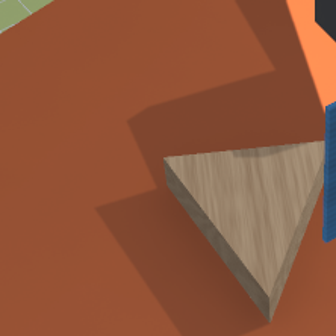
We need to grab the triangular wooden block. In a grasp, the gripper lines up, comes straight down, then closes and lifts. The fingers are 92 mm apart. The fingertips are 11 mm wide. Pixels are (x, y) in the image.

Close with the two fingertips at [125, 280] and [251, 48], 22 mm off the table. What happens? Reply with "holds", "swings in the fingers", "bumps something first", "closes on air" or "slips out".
closes on air
